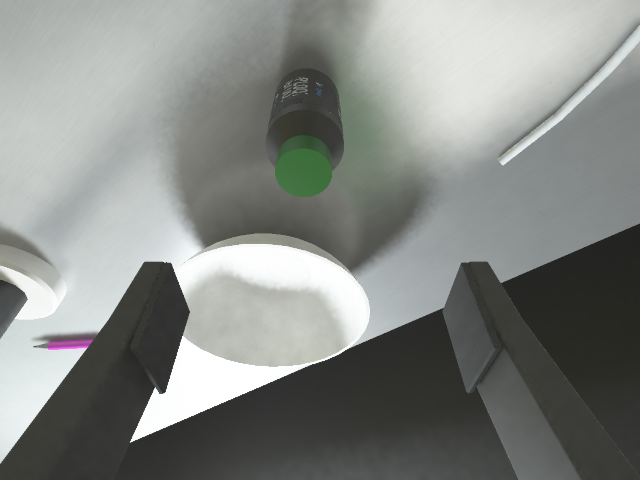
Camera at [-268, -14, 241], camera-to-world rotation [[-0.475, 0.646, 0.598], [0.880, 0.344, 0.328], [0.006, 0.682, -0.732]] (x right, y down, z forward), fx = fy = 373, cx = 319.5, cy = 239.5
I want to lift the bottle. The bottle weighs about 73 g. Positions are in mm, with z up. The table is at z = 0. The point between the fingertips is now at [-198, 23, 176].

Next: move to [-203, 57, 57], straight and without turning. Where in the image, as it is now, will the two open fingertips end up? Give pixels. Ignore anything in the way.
[307, 126] and [446, 126]

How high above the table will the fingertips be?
57 mm

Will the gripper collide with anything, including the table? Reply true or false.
true

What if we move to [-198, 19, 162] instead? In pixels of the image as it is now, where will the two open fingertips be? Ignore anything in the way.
[179, 246] and [426, 246]

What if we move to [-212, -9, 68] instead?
[182, 52] and [351, 53]

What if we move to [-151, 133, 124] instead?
[387, 324] and [520, 324]
